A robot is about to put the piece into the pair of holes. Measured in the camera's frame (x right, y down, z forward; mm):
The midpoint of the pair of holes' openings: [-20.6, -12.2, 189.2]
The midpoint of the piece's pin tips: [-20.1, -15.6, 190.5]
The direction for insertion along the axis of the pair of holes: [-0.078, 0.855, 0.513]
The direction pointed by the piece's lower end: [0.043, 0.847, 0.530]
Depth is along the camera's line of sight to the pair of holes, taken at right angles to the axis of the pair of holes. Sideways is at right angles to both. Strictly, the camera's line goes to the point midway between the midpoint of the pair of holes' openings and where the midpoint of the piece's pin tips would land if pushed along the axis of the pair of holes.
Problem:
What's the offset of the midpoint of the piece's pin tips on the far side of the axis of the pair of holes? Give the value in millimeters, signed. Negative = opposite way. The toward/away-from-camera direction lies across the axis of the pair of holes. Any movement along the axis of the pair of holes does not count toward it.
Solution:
+3
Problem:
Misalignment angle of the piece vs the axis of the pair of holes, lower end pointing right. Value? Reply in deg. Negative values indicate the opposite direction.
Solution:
+7
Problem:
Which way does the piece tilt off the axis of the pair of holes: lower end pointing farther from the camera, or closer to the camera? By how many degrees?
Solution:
Farther, 1 degree
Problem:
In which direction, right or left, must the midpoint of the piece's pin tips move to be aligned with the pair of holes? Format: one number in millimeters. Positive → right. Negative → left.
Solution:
-1
